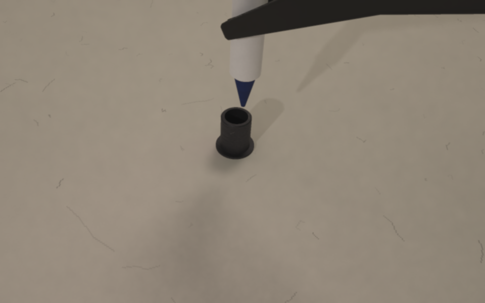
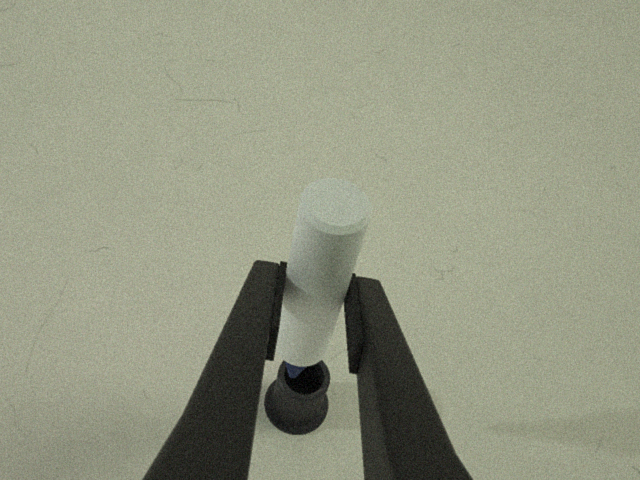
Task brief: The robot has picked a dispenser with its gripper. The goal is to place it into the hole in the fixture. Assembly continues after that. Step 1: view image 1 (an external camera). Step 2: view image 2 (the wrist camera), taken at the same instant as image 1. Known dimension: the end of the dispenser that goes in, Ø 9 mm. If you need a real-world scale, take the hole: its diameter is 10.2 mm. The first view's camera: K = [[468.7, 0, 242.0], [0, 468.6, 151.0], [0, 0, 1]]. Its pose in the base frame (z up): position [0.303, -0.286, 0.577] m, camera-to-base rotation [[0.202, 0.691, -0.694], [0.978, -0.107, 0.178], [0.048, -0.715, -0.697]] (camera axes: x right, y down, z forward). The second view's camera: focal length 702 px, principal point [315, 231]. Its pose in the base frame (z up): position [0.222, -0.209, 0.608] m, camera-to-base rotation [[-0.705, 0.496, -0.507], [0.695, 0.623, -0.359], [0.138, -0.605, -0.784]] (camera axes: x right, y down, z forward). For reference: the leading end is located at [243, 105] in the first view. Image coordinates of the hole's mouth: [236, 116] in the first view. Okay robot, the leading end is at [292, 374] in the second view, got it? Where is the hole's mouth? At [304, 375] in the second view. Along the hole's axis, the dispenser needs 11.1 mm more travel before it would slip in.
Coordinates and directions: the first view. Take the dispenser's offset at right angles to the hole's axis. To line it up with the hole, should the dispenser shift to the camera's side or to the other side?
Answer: the other side
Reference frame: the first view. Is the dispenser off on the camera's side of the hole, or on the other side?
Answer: the camera's side
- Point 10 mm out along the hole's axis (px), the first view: [237, 97]
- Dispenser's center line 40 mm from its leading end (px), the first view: [249, 14]
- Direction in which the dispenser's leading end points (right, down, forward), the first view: [-0.05, 0.71, 0.70]
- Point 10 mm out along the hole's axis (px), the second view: [309, 357]
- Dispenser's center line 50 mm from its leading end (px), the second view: [324, 250]
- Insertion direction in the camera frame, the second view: [-0.14, 0.61, 0.78]
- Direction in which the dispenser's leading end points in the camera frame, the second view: [-0.14, 0.60, 0.79]
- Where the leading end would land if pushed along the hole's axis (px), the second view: [287, 394]
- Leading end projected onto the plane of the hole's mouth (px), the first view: [241, 126]
